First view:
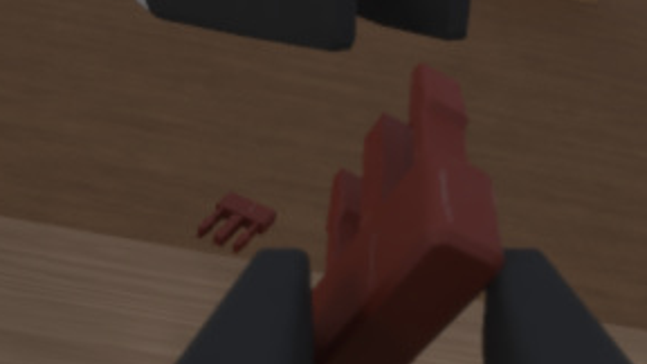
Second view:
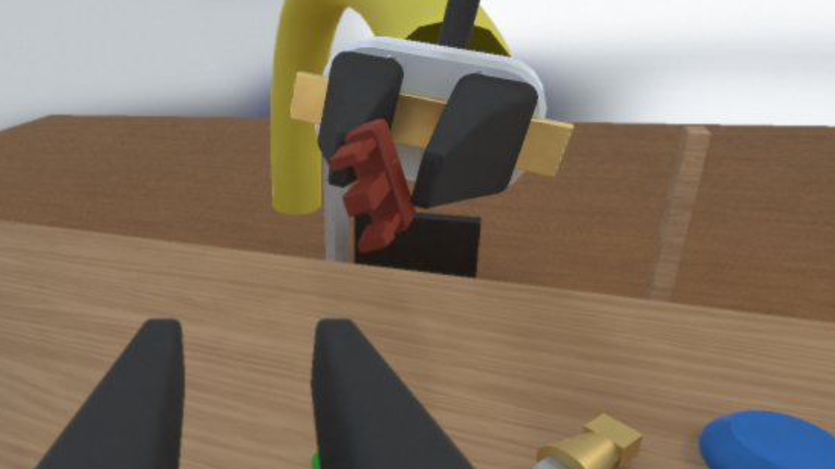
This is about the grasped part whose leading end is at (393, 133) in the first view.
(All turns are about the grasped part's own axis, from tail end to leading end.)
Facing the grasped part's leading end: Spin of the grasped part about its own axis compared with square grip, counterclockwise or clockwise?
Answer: counterclockwise
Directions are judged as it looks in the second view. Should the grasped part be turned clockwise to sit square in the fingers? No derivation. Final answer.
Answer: yes
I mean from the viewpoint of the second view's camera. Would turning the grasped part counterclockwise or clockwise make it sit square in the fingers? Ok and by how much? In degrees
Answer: clockwise, 31.5 deg
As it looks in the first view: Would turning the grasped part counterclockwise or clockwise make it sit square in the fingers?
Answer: counterclockwise
